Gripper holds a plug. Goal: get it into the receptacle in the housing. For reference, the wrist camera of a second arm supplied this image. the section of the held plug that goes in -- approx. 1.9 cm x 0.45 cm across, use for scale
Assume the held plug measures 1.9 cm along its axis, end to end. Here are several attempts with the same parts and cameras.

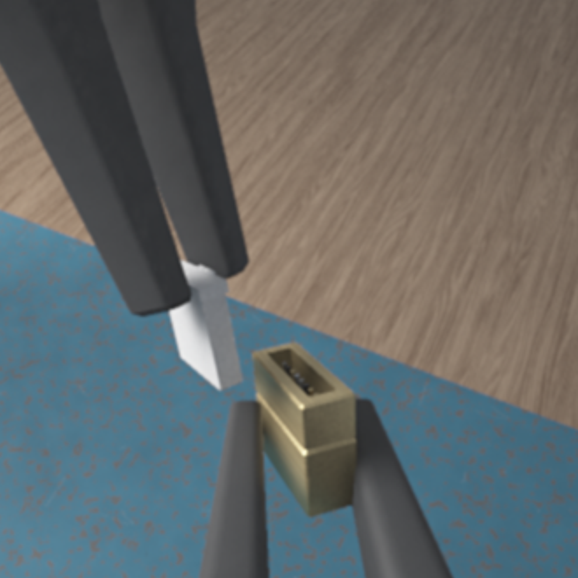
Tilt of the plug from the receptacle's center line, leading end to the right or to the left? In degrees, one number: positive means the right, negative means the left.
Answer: 4
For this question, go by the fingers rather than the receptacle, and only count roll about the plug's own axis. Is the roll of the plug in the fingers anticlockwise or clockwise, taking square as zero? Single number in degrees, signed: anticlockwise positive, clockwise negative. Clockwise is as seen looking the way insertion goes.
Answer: -31
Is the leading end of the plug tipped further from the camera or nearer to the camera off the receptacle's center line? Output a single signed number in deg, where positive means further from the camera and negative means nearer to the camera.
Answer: -1
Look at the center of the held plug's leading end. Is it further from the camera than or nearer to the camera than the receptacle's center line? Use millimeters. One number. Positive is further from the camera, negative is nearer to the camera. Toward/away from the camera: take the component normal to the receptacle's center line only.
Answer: 2
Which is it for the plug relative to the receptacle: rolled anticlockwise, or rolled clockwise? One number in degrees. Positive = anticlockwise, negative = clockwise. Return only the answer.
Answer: 8
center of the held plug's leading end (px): (210, 369)

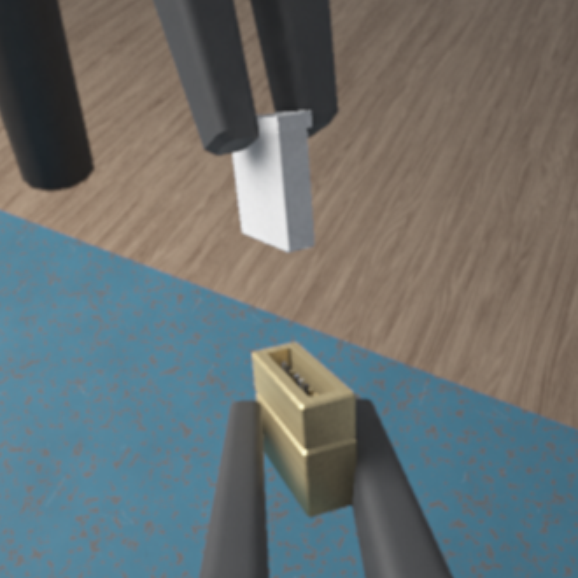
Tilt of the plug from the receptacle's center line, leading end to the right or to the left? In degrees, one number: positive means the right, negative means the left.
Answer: 1
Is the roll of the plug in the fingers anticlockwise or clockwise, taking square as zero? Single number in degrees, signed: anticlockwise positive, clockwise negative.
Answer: 0
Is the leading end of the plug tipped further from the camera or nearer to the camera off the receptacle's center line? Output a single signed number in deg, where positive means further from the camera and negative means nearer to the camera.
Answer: -1
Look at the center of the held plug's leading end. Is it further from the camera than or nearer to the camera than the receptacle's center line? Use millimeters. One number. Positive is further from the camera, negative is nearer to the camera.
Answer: -1
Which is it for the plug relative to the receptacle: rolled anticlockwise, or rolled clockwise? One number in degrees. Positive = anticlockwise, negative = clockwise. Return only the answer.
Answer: 2
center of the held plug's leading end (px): (275, 239)

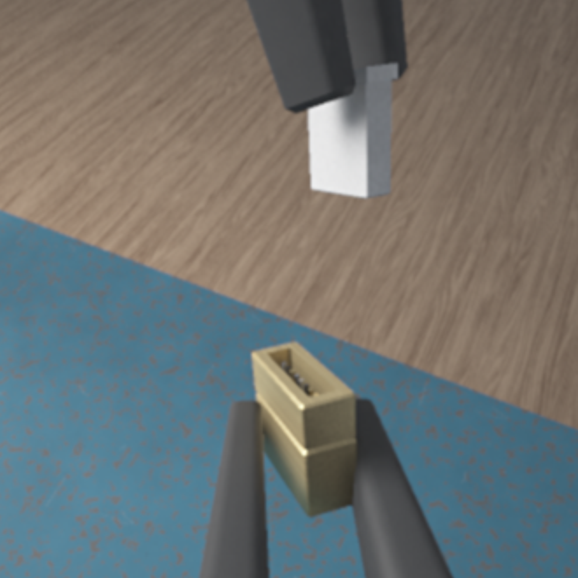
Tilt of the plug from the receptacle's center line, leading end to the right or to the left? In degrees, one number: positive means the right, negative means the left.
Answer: 0
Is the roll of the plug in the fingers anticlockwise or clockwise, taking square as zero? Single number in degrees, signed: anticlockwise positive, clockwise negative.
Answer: -30
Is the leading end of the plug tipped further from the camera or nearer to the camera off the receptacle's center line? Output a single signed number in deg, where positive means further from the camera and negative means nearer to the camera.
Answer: -2
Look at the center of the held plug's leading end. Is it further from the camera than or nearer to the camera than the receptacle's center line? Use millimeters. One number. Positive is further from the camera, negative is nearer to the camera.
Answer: 12
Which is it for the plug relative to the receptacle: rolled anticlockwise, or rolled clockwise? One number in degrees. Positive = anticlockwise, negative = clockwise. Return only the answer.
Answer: 2
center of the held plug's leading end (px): (348, 191)

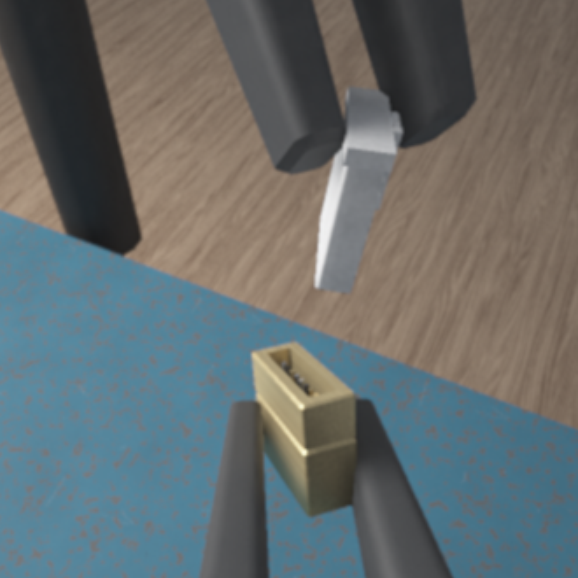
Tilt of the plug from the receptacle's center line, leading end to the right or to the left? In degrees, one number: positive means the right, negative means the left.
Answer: -13
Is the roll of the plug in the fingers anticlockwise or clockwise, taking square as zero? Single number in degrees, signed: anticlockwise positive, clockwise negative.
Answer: -29
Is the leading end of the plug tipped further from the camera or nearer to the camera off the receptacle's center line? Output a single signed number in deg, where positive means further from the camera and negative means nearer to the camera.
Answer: 16
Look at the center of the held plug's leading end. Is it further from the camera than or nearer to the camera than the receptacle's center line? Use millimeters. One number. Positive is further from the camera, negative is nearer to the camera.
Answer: -13
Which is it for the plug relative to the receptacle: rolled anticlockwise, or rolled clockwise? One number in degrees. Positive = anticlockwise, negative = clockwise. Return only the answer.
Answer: -27
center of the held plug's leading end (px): (334, 253)
